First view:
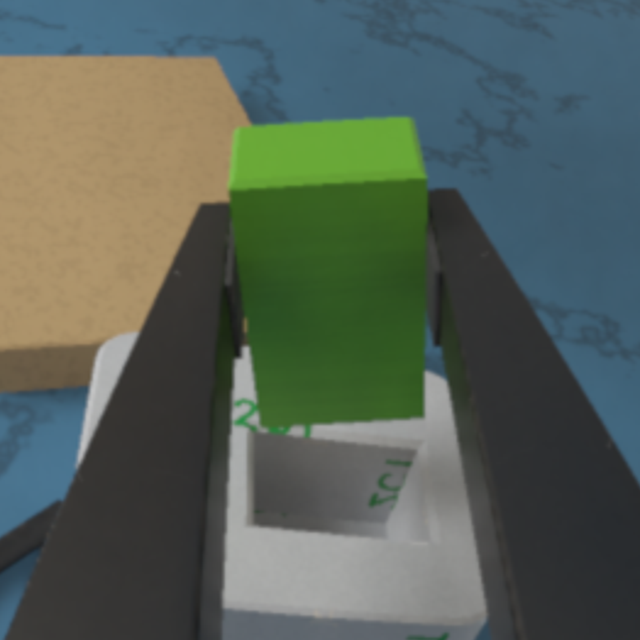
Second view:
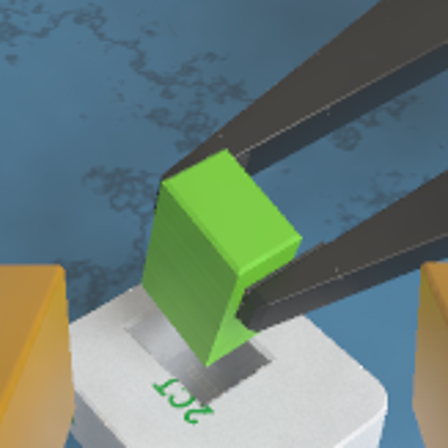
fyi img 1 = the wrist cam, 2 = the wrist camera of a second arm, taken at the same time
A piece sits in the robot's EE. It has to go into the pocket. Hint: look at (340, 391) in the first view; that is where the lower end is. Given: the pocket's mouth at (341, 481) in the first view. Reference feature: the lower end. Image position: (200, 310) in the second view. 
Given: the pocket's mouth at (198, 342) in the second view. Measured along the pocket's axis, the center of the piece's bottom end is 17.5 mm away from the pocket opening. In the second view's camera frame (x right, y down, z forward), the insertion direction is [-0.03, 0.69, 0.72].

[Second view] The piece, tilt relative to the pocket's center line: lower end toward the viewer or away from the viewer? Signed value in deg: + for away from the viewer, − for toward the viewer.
13

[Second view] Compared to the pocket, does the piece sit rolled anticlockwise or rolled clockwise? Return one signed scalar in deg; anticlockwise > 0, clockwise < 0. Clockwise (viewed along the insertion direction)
-1

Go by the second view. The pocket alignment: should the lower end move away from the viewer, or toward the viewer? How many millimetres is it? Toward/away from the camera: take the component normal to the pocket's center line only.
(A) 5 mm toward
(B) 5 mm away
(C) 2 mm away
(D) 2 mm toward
B

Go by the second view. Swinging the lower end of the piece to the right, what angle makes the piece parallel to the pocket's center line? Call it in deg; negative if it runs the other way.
8

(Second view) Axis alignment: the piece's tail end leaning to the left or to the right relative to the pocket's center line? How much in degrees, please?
8° right
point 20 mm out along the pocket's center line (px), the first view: (371, 396)
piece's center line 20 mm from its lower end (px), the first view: (333, 287)
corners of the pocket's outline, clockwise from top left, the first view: (254, 425), (419, 444), (433, 538), (253, 521)
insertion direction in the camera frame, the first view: [-0.22, 0.76, 0.61]
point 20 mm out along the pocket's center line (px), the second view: (198, 286)
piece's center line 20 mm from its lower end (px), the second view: (213, 266)
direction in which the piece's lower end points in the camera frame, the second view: [-0.18, 0.50, 0.85]
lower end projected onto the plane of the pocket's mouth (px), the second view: (199, 358)
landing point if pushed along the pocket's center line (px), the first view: (316, 465)

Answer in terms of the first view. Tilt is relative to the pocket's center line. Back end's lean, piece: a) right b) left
b

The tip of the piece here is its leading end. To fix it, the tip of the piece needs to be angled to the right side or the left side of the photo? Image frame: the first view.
It needs to be angled to the left side.
